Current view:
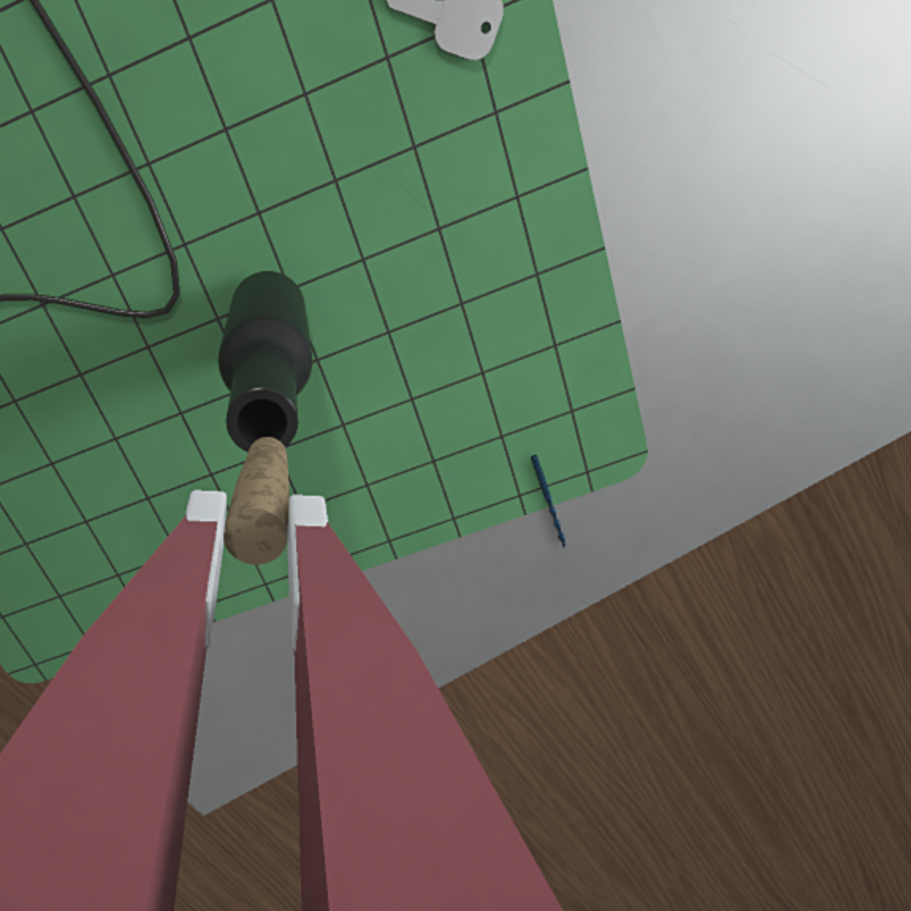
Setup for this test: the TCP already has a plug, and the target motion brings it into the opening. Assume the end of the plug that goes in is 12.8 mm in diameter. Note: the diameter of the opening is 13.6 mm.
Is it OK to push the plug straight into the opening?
Not yet. Tilt the plug's rear end 3° to the right, pivoting on its tip. Shift the plug 1.8 mm to the left and 4.4 mm nearer to the camera. Then slide it straight in.
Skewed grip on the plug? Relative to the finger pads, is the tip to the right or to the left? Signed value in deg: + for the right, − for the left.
3
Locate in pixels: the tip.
[267, 455]
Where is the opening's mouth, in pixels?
[262, 422]
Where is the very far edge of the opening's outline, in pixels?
[261, 445]
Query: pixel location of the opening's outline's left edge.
[237, 421]
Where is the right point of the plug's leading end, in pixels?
[286, 456]
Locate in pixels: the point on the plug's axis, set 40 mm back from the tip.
[256, 530]
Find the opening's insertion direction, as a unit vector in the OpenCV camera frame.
[-0.02, -0.43, 0.90]
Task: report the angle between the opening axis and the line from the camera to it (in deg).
21°
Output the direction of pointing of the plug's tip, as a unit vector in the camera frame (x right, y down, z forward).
[0.03, -0.43, 0.90]
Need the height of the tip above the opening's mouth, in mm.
11.7 mm
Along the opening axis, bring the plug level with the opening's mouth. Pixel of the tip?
[268, 437]
